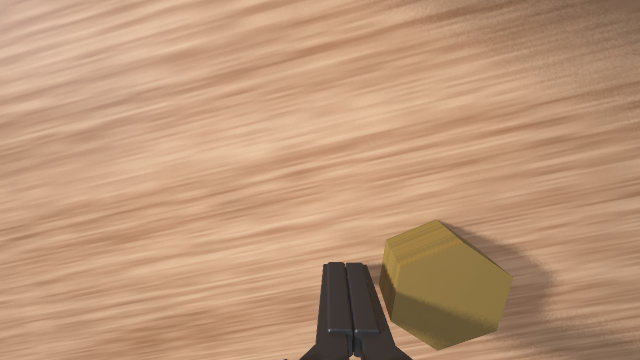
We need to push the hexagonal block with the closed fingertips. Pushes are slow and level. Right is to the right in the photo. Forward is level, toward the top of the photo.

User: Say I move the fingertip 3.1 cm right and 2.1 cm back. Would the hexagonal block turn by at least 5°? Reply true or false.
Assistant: true
